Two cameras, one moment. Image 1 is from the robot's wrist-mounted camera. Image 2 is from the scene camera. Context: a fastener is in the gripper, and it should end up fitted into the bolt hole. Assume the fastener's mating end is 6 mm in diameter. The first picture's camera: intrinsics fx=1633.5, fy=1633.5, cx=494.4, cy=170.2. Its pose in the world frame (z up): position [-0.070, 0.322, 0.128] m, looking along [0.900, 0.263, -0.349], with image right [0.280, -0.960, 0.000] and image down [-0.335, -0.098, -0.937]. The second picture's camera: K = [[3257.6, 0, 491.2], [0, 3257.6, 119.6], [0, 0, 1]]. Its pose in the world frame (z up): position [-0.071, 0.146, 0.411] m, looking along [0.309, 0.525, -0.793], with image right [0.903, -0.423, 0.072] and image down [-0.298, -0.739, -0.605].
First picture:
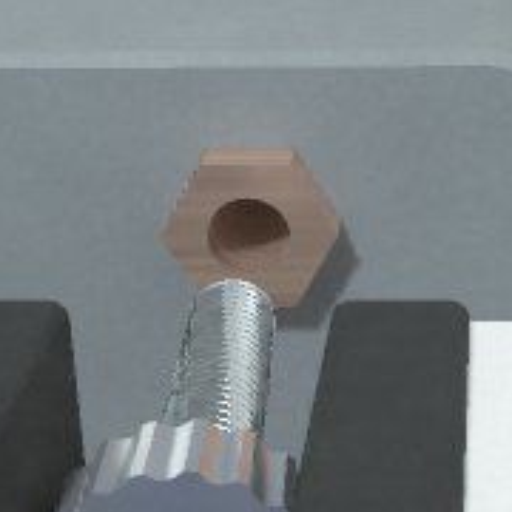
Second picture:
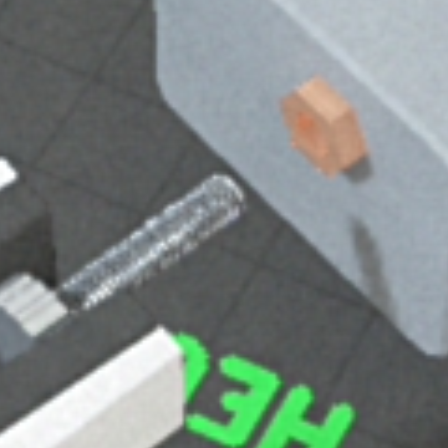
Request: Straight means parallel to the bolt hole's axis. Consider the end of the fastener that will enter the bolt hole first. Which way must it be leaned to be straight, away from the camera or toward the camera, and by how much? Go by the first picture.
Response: Toward the camera, 4°
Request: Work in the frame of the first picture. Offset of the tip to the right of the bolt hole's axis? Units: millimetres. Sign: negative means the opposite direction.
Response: 0.6
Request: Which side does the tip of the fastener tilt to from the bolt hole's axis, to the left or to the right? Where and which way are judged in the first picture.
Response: Left
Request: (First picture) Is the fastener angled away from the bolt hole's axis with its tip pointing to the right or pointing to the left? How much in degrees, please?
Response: 2 deg left
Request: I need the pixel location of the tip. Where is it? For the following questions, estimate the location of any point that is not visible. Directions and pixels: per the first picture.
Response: (233, 317)
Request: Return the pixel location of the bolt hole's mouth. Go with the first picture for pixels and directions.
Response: (248, 237)
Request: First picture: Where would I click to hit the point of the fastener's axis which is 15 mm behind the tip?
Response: (214, 415)
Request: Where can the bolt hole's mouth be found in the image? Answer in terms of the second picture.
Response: (311, 133)
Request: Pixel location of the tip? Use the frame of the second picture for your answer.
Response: (229, 193)
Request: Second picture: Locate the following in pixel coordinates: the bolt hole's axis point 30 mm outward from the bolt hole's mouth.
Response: (125, 257)
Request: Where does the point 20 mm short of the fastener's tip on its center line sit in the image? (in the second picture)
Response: (109, 279)
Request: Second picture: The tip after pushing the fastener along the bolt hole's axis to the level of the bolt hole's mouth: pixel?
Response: (314, 137)
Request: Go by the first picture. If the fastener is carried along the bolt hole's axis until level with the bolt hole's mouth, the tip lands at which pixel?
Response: (257, 238)
